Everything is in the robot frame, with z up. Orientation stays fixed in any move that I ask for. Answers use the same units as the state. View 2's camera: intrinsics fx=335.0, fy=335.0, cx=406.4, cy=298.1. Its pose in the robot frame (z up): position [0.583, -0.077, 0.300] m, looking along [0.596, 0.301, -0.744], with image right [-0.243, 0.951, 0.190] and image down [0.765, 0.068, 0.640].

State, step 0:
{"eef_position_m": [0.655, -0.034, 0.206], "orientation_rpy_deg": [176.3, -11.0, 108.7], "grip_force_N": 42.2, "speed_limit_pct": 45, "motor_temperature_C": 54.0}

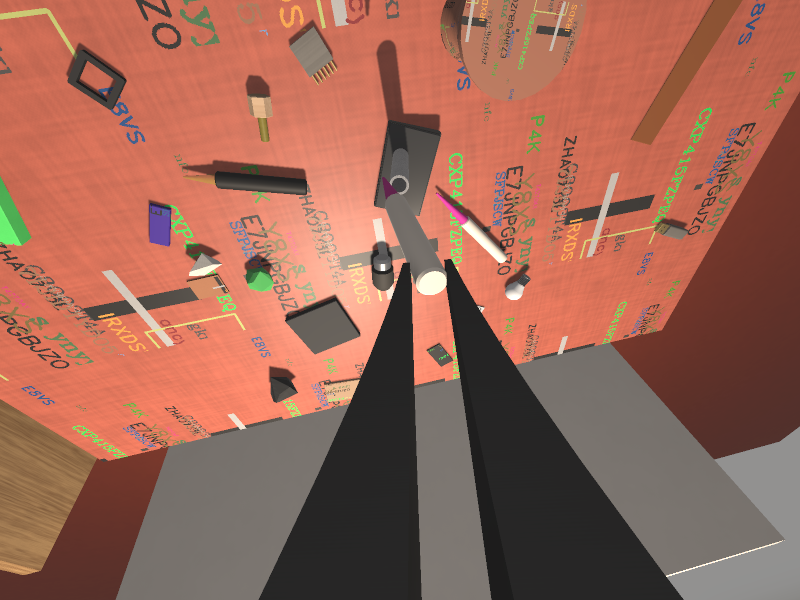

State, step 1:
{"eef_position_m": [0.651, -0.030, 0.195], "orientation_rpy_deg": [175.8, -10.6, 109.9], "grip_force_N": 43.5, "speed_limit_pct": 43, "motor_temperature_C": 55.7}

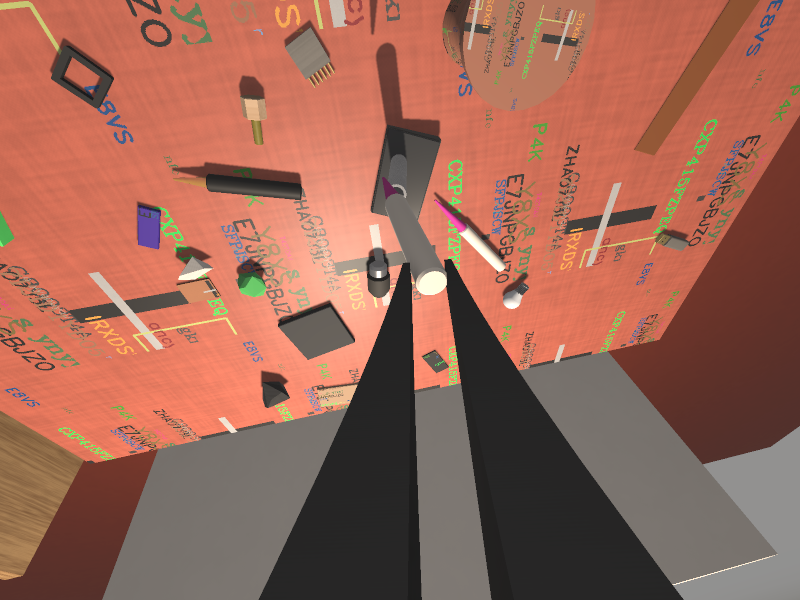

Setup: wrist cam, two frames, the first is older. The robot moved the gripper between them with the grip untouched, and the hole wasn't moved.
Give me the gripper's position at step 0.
[0.655, -0.034, 0.206]
